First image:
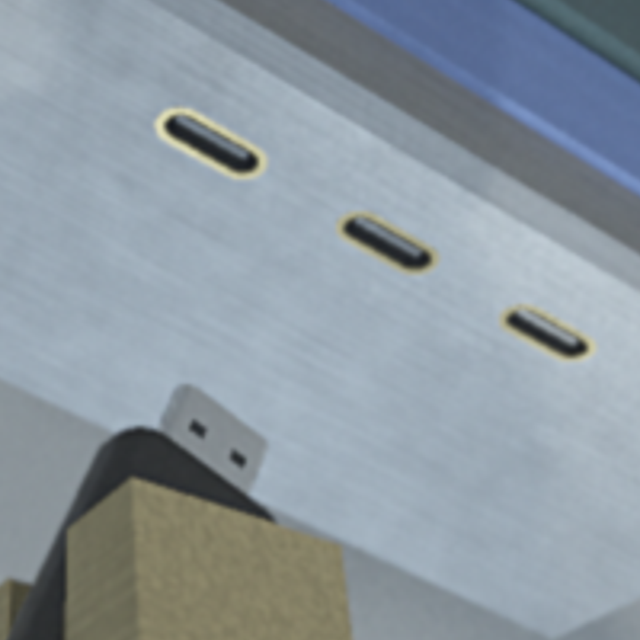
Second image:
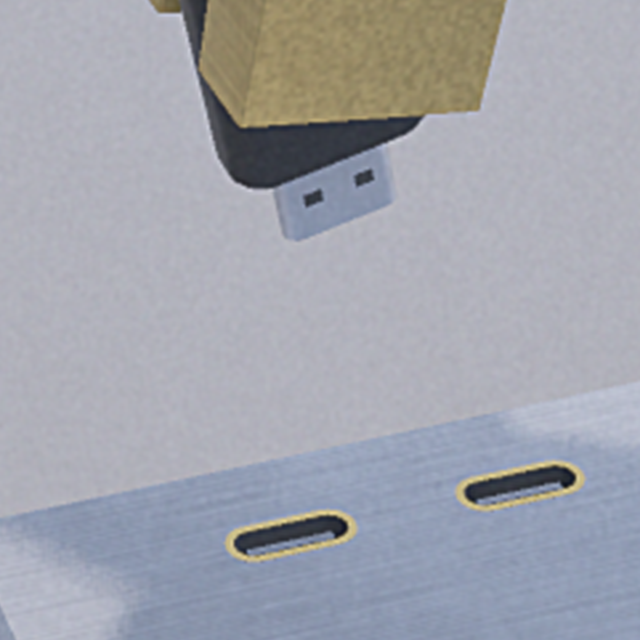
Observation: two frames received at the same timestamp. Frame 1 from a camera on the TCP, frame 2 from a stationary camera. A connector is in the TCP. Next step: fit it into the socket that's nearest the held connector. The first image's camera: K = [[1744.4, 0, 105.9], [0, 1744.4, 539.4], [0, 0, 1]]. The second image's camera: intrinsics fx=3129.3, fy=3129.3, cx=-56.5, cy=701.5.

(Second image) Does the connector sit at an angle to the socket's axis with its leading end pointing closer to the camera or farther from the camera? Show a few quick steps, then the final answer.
If it were straight, the connector would be seen about 57° from end-on
It's seen about 50° from end-on
Its rear end leans 57 - 50 = 7° closer to the camera, so its leading end points farther from the camera
Answer: Farther

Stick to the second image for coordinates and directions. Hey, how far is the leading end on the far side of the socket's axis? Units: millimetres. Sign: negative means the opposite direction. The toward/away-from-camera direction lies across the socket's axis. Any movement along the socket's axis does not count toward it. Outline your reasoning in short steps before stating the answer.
The second image: leading end at (339, 215), socket at (291, 535)
The first image: leading end at (222, 417), socket at (211, 144)
Let g be the gap along the axis, d the offset away from the second image's camera, and s the offset to the right in the second image
s ≈ 2.4 mm
In the second image it looks 21.8 mm out along the axis: 0.78 g + 0.63 d = 21.8
In the first image it looks 18.8 mm out along the axis: 0.72 g - 0.43 d + 0.55 s = 18.8
Solving: g = 25.8 mm, d = 2.6 mm
Answer: +2.6

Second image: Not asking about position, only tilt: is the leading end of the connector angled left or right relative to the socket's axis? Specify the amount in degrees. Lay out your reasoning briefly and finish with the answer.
Leading end at (339, 215)
10 mm back along its center line: (315, 99)
If it were straight, that would be at (346, 86)
The difference has a component of 30.0 px left
At about 15.36 px/mm, that's 30.0 / 15.36 = 2.0 mm
Its rear end leans asin(2.0 / 10) = 12° that way, so its leading end points right
Answer: Right, 12°
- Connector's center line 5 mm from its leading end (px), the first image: (200, 468)
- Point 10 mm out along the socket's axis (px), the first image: (198, 239)
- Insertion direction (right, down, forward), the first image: [0.13, -0.85, 0.52]
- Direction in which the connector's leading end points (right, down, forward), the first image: [0.35, -0.75, 0.56]
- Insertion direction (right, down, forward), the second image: [0.04, 0.74, 0.67]
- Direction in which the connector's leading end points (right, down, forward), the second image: [0.25, 0.64, 0.72]
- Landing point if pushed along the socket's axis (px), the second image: (325, 515)
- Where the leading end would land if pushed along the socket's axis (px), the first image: (254, 152)

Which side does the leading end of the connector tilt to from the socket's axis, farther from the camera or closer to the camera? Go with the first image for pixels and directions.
Farther
